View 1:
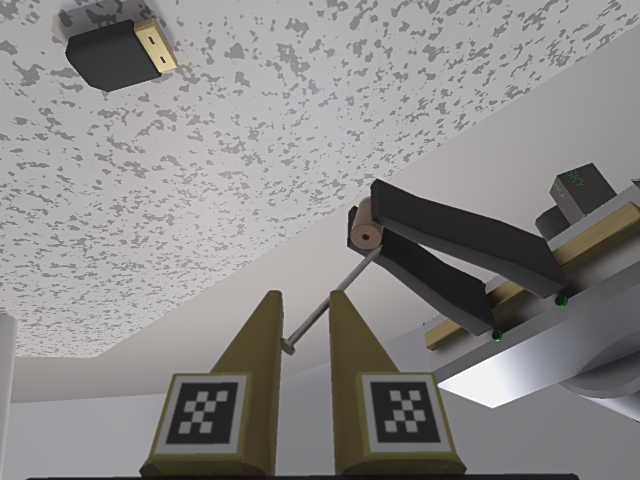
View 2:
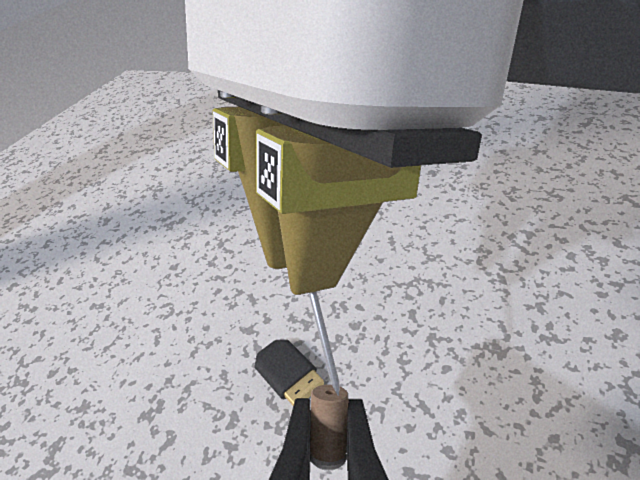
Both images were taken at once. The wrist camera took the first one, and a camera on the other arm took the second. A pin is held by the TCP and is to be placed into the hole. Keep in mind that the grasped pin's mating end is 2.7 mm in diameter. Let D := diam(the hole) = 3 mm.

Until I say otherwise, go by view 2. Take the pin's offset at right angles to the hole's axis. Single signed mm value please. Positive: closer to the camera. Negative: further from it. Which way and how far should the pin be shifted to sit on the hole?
-6
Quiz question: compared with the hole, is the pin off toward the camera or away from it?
Toward it
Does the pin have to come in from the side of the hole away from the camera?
No
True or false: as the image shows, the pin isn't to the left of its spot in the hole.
True
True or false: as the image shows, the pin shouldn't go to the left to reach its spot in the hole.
False
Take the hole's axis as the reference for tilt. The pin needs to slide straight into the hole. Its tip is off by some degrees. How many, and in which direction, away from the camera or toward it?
18 degrees, toward the camera.
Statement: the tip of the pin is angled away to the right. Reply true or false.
true
